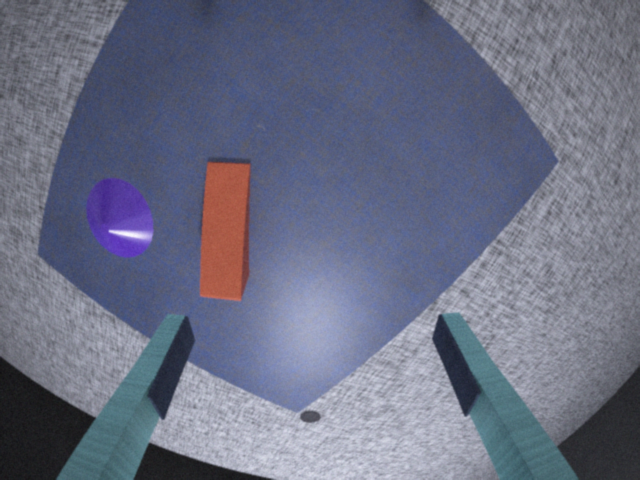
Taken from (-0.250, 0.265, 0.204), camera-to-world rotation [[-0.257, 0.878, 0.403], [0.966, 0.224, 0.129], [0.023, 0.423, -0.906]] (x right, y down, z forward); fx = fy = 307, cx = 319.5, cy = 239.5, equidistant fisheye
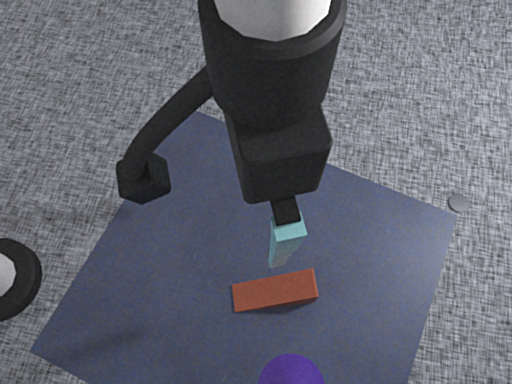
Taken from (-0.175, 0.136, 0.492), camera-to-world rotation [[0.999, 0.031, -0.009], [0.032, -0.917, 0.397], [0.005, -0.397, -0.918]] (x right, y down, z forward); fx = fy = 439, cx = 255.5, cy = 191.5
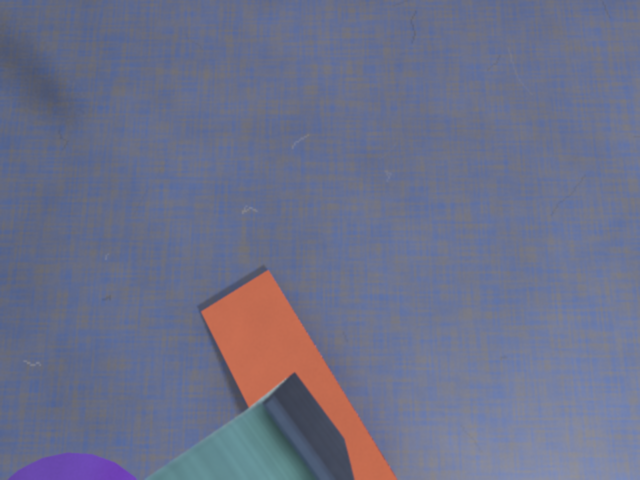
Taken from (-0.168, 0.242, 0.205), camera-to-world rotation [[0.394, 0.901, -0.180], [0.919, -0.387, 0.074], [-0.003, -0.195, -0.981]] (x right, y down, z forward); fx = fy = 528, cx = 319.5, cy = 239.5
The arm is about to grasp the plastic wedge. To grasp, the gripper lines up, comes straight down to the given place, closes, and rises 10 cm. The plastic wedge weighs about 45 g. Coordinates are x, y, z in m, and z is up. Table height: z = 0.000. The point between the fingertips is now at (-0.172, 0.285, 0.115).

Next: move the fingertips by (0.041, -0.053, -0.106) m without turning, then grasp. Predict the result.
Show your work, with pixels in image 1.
Open fingertips: (170, 259) and (295, 260)
Their height above the table: 0.009 m
Way in: clear.
The fingers overlap it by 0.022 m from their tips.
Width at the pads: 0.030 m
Once gripped, the pads press on it head-on.
Weight: about 45 g
Center of mass: (225, 244), 0.015 m horizontally from the middle of where it's gripped
The pads can hold that.
Answer: It's held firmly, and lifts cleanly.

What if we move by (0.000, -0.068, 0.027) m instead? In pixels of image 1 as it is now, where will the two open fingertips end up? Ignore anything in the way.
(27, 319) and (254, 350)

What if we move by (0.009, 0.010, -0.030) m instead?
(228, 305) and (424, 303)

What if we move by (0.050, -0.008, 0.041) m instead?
(154, 460) and (386, 474)

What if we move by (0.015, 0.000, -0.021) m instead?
(204, 322) and (407, 322)
